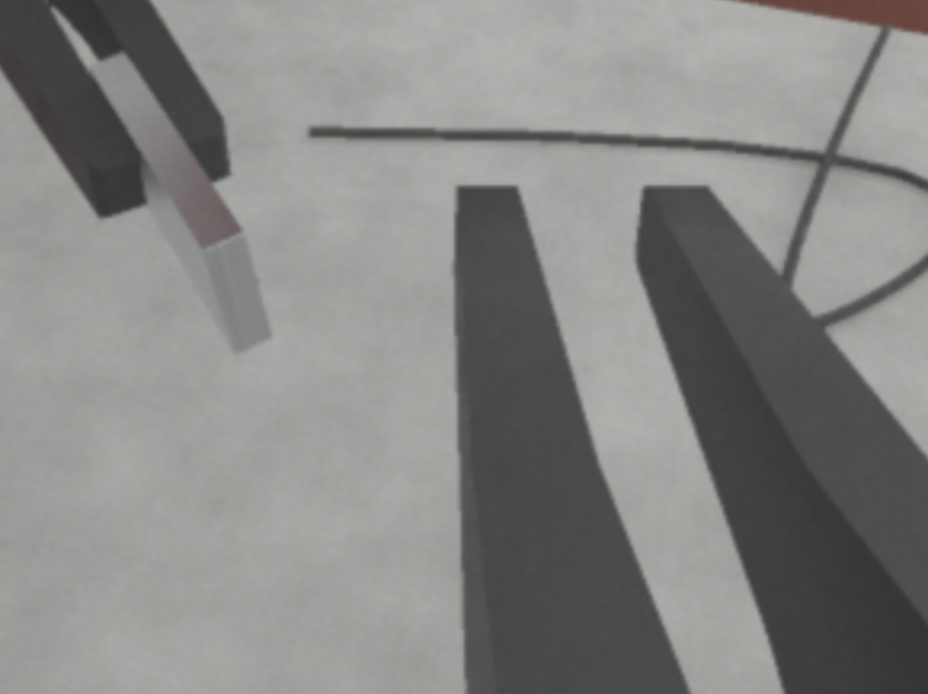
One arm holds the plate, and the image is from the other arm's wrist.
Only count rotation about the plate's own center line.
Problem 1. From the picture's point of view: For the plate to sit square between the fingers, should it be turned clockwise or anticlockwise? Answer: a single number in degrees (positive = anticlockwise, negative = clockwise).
-6
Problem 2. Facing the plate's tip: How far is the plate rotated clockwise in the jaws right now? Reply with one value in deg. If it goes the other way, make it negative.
-6
